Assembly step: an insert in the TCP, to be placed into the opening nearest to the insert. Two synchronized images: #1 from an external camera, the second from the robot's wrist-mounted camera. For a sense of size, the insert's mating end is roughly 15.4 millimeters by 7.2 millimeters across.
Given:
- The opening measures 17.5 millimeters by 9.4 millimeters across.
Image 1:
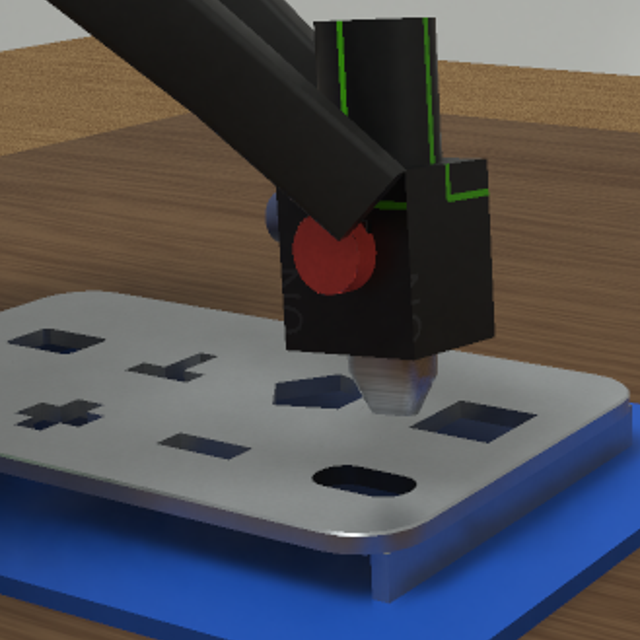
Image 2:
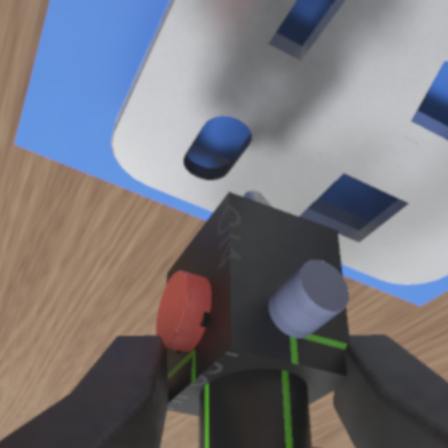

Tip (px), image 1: x=395, y=412
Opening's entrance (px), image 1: x=364, y=480
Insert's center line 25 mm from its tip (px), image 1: x=386, y=253
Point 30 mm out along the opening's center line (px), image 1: x=355, y=292
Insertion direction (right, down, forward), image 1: [0.01, 0.96, 0.28]
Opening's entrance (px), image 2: x=216, y=150
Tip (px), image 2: x=246, y=205
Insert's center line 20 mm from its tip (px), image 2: x=249, y=295
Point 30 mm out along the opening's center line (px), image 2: x=194, y=287
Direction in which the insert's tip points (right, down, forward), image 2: [0.01, -0.90, 0.43]
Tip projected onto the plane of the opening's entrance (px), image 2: x=251, y=168
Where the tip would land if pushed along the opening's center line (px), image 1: x=397, y=465
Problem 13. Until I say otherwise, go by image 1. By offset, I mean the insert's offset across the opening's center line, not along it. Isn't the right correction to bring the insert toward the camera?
Yes
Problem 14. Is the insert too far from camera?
Yes
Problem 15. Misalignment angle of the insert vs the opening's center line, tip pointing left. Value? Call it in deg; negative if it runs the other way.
-1
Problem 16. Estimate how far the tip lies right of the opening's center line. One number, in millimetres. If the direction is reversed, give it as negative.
5.2
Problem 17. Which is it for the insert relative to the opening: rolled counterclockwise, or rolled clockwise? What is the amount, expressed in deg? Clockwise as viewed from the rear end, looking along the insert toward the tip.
1° clockwise
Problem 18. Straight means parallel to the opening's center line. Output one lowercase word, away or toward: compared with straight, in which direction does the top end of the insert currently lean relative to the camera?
away
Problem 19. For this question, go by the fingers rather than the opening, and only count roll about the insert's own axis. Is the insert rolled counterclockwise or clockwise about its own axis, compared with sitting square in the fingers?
Clockwise
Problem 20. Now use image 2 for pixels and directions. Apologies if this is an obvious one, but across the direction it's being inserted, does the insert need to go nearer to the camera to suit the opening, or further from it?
nearer
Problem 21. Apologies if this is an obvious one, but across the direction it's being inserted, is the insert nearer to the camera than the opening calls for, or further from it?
further
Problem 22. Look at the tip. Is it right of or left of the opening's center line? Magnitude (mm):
7.0 mm right
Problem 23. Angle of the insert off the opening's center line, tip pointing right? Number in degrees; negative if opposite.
-7
